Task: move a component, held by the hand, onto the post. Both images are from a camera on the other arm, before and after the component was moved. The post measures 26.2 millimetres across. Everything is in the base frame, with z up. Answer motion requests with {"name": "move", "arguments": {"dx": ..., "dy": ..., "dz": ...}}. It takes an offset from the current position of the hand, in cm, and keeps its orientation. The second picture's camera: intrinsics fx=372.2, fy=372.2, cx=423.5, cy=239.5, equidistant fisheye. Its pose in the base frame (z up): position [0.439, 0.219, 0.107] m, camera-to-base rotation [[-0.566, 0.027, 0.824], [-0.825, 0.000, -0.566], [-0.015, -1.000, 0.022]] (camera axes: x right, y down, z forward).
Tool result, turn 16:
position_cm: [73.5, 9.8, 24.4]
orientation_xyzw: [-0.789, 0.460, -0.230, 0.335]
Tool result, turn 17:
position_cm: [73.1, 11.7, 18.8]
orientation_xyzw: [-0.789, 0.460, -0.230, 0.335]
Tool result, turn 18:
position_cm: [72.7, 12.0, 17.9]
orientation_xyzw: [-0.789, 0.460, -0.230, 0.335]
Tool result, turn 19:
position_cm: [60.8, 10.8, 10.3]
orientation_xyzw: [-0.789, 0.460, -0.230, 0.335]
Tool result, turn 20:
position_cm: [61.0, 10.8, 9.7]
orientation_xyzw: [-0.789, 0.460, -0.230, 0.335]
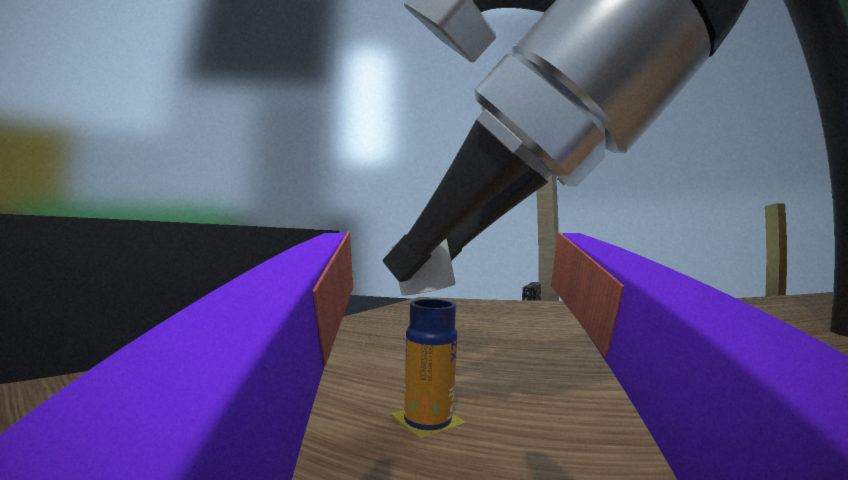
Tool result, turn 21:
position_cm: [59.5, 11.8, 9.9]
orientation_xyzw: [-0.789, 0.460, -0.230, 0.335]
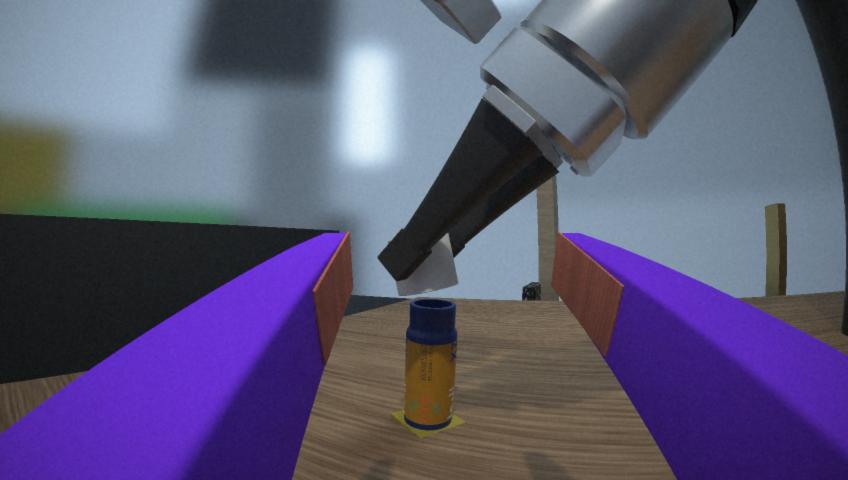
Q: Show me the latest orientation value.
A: [-0.789, 0.460, -0.230, 0.335]

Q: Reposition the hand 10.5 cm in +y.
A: {"name": "move", "arguments": {"dx": 0.0, "dy": 10.5, "dz": 0.0}}

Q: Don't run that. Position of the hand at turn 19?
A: [60.8, 10.8, 10.3]
